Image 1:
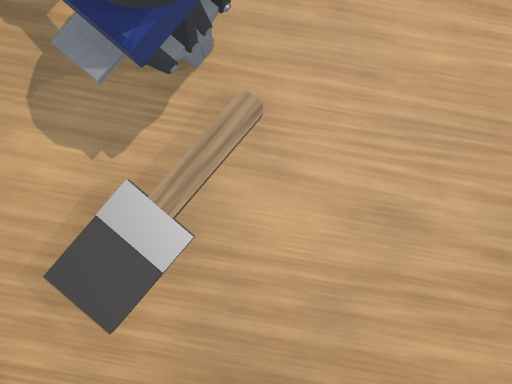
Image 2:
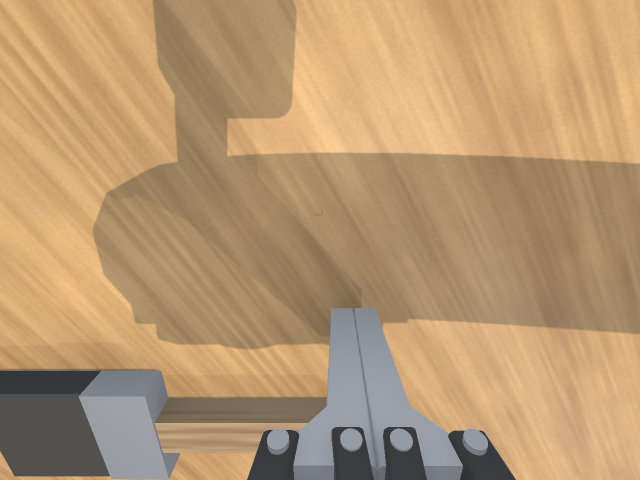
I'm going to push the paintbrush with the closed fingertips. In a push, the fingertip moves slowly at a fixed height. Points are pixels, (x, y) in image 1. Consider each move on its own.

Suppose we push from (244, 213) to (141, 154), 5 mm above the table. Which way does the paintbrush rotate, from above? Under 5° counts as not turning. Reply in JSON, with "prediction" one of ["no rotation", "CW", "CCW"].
{"prediction": "CCW"}

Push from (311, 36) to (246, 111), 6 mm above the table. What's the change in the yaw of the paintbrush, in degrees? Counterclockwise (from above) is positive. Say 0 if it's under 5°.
0

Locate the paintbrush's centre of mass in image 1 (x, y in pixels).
(151, 219)

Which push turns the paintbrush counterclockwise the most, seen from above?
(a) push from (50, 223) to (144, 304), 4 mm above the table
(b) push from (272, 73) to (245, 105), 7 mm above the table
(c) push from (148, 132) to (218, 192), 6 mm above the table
(a)

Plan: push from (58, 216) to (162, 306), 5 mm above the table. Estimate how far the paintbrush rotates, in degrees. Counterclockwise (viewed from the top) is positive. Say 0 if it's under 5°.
44

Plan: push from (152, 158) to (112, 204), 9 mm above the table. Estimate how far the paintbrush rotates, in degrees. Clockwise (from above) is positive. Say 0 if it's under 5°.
-9
